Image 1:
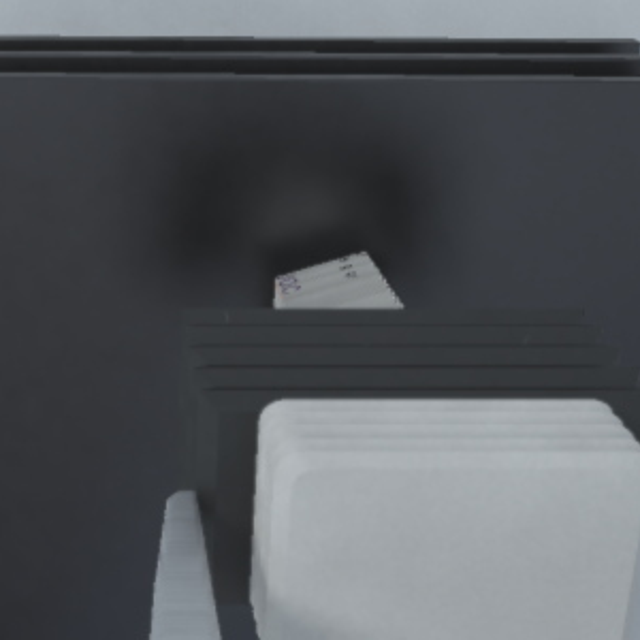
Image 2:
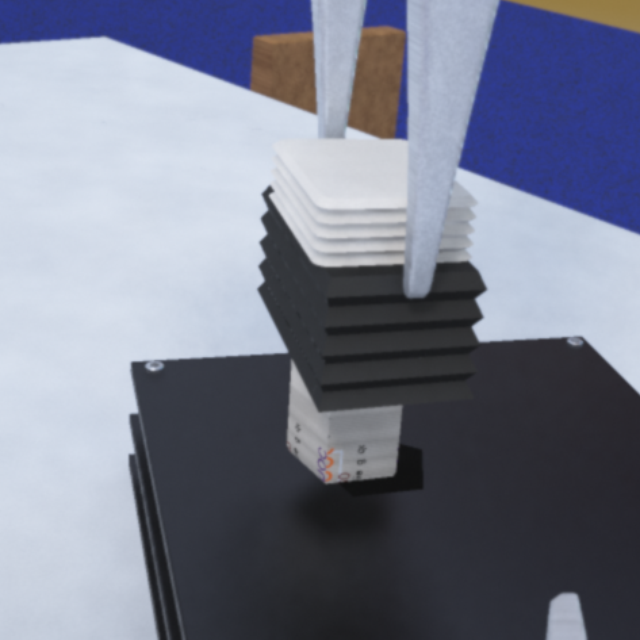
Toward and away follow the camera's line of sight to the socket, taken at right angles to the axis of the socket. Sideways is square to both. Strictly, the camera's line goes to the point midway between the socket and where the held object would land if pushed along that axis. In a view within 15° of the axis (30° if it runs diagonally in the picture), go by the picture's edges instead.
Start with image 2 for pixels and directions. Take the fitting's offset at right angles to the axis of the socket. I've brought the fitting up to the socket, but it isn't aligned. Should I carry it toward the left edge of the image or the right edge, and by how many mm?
The right edge, 6 mm
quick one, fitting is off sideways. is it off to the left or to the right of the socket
to the left
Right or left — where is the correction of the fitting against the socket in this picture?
Right
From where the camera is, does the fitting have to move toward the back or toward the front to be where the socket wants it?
back
